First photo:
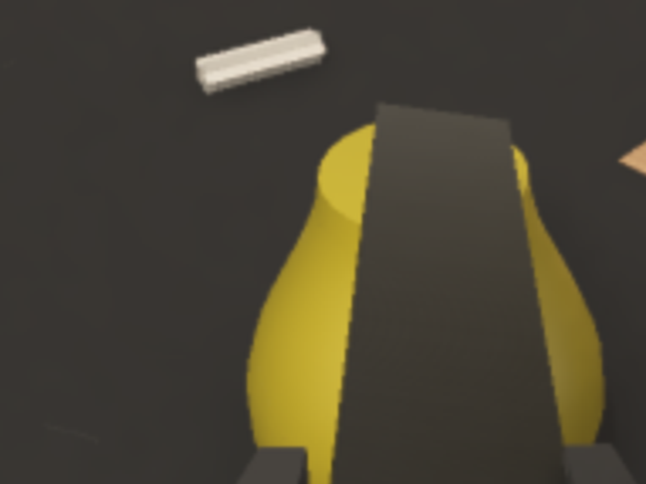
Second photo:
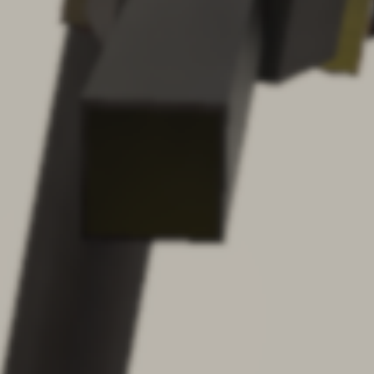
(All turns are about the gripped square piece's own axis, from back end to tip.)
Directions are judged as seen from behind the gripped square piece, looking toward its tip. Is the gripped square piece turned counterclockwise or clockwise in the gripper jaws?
clockwise
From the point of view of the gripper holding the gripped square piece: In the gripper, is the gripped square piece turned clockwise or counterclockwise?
clockwise
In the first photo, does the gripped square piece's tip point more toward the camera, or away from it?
away
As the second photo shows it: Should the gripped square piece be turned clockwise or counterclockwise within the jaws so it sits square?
clockwise
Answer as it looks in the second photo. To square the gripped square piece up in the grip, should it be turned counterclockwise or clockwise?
clockwise
